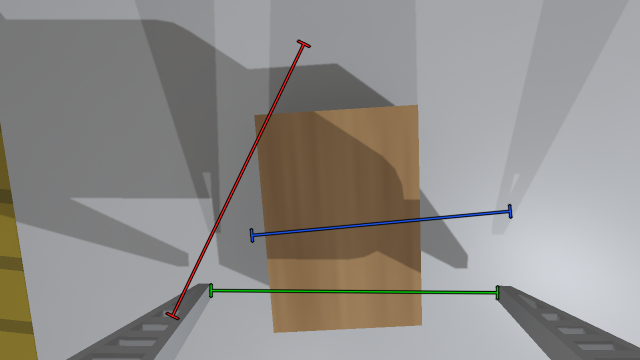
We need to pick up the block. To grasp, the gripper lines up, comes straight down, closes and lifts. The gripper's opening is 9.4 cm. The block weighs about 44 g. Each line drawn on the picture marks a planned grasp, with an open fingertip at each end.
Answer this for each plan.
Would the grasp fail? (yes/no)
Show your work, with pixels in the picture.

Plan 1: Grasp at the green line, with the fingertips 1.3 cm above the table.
Open fingertips: [211, 290] and [497, 292]
Way in: clear.
The fingers overlap it by 1.3 cm from their tips.
Width at the pads: 4.4 cm
Once gripped, the pads press on it head-on.
Weight: about 44 g
Center of mass: [340, 213], 2.7 cm horizontally from the middle of where it's gripped
The pads can hold that.
Answer: no
